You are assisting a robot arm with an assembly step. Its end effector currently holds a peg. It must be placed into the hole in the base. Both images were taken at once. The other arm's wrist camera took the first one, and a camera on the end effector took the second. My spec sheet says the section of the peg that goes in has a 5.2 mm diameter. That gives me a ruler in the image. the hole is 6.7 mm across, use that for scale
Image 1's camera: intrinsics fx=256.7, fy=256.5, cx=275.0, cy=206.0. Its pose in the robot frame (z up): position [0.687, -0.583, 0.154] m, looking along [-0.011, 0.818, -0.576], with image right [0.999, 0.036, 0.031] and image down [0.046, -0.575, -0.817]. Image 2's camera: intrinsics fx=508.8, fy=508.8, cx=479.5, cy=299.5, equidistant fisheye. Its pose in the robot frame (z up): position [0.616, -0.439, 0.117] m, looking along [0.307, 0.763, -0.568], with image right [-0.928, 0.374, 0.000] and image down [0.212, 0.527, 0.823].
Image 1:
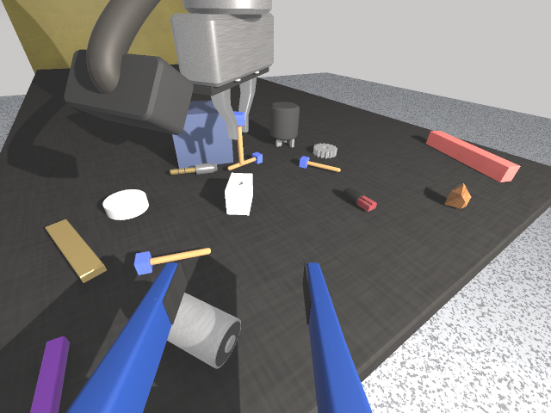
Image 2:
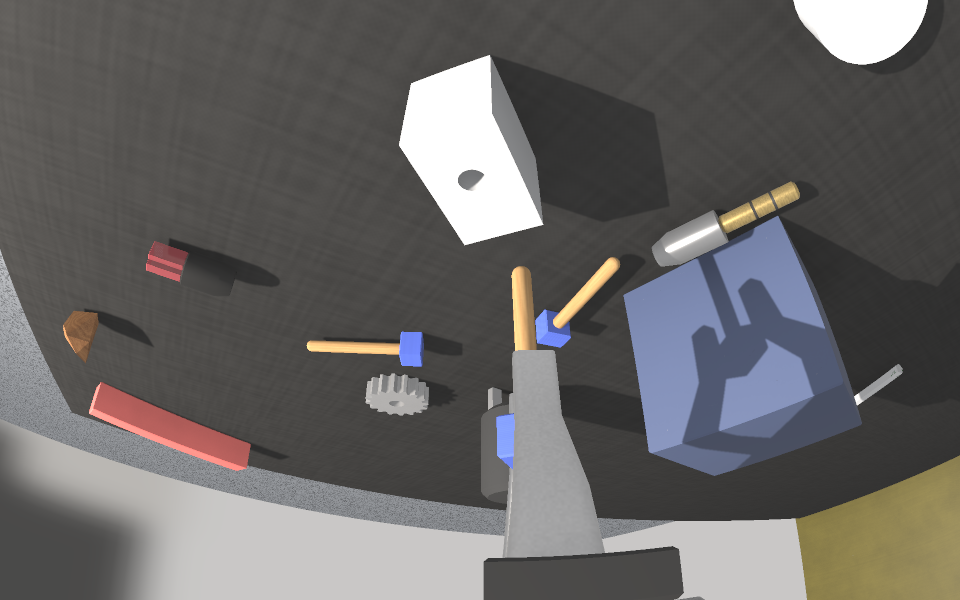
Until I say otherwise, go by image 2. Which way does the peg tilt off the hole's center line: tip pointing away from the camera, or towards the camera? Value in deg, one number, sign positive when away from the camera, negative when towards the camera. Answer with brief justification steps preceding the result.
Tip at (520, 268)
20 mm back along its center line: (524, 329)
If it were straight, that would be at (524, 331)
The difference has a component of 2.2 px towards the camera
At about 2.09 px/mm, that's 2.2 / 2.09 = 1.1 mm
Its back end leans asin(1.1 / 20) = 3° that way, so its tip points away from the camera
Answer: 3
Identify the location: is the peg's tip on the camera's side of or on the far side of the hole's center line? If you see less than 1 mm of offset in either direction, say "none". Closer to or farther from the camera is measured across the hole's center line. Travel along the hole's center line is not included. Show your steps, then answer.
Image 2: tip at (520, 268), hole at (472, 180)
Image 1: tip at (241, 164), hole at (239, 183)
Let g be the gap along the axis, d the offset away from image 2's camera, and s the offset to the right in image 2
s ≈ 11.6 mm
In image 2 it looks 23.5 mm out along the axis: 0.67 g + 0.74 d - 0.05 s = 23.5
In image 1 it looks 19.2 mm out along the axis: 0.87 g + 0.43 d + 0.24 s = 19.2
Solving: g = 5.0 mm, d = 28.0 mm
Answer: Far side
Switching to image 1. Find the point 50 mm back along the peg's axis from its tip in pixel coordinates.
(238, 118)
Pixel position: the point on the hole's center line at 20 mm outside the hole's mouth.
(238, 164)
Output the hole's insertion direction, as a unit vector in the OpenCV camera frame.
[-0.03, 0.82, 0.58]
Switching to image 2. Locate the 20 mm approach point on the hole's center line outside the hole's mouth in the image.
(471, 244)
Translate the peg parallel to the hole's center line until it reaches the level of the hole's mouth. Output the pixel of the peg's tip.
(520, 255)
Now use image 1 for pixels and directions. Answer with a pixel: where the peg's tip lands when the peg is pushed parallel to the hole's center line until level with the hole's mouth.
(241, 168)
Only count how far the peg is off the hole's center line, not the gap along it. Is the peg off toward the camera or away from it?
away
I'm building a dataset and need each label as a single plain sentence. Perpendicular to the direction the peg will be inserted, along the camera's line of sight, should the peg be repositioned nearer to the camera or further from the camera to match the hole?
It should be repositioned nearer to the camera.
